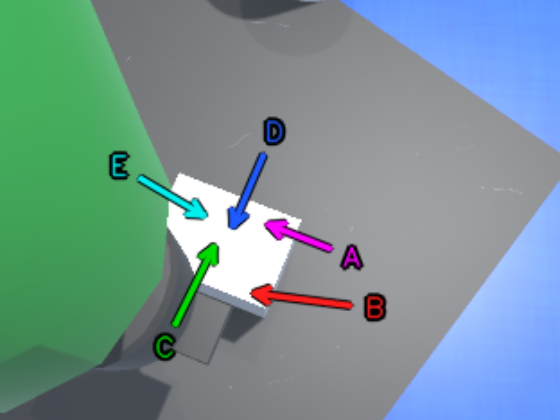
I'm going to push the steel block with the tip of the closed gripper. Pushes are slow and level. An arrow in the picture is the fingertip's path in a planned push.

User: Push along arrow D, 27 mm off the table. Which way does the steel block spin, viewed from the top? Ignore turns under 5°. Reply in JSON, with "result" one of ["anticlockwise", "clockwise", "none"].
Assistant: {"result": "none"}
